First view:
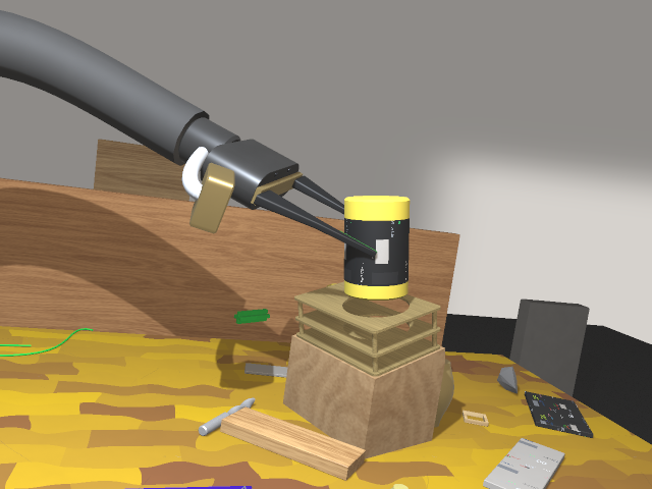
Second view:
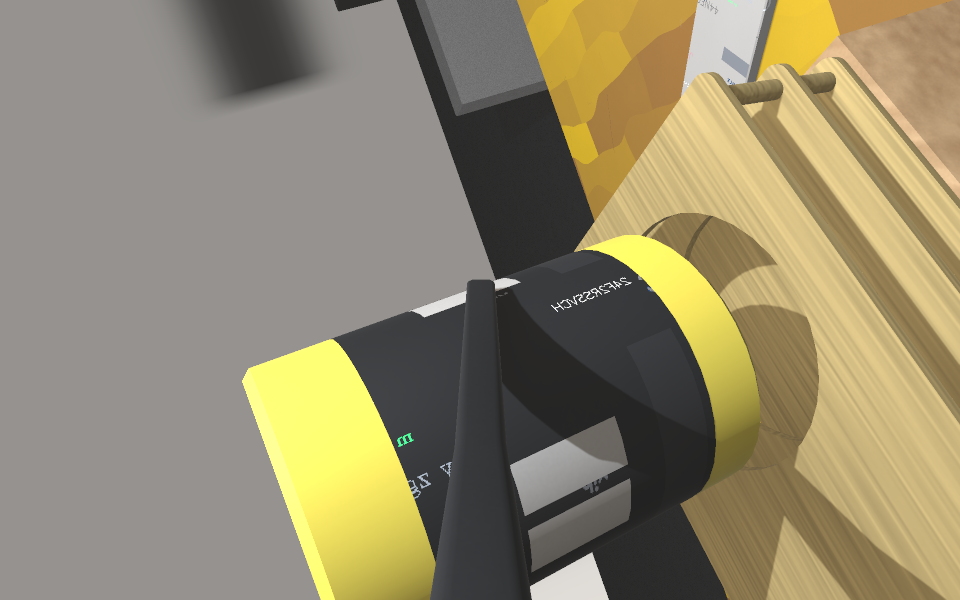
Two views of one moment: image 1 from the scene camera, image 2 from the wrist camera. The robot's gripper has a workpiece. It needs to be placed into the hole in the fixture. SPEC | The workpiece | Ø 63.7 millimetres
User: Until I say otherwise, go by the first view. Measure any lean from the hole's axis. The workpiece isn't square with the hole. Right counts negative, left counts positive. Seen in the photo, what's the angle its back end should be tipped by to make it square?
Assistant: 2°

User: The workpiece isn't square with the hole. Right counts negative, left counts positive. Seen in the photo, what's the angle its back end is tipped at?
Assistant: -2°

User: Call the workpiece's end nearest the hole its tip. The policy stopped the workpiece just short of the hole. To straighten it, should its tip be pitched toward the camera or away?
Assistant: Its tip should be pitched away from the camera.

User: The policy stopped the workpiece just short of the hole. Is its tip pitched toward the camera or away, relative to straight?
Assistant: Its tip is pitched toward the camera.
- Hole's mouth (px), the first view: (375, 304)
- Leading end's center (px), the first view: (375, 293)
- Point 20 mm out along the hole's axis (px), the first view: (375, 285)
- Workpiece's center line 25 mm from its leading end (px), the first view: (376, 268)
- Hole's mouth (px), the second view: (703, 342)
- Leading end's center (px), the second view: (665, 354)
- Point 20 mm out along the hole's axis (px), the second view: (641, 363)
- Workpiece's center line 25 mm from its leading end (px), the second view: (582, 391)
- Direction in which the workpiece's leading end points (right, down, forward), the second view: [0.88, -0.32, 0.35]
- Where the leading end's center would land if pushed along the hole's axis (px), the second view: (702, 342)
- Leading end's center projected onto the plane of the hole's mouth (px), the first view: (376, 304)

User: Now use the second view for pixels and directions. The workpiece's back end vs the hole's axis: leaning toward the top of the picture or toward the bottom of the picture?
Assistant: Down

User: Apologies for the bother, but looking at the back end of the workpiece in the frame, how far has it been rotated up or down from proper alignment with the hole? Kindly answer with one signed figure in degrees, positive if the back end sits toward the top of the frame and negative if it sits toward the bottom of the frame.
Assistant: -5°
